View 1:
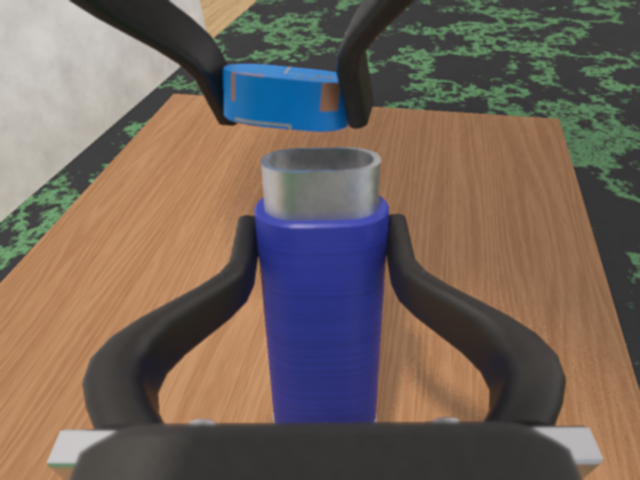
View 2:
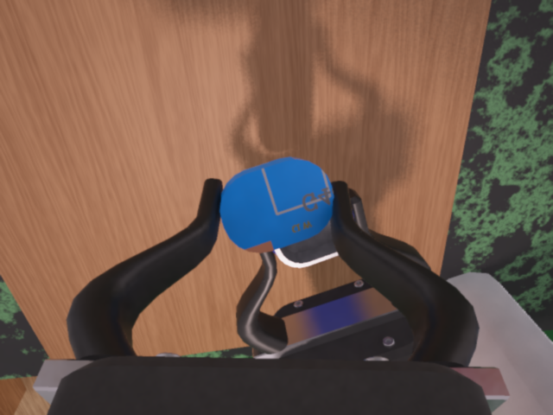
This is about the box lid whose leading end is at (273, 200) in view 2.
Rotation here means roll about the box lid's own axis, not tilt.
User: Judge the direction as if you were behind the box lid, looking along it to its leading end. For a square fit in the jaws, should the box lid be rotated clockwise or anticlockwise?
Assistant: Clockwise
